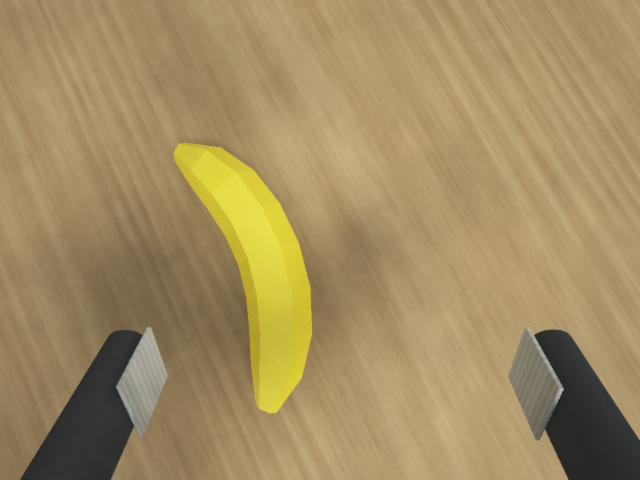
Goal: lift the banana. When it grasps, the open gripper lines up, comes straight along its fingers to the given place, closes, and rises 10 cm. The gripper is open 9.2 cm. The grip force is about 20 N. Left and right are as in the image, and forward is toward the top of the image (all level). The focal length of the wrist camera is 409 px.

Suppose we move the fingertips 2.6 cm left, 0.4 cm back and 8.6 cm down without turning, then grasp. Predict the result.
It's held firmly, and lifts cleanly.

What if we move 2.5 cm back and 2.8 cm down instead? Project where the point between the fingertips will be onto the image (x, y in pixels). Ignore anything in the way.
[335, 418]

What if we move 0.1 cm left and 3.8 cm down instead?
[333, 335]
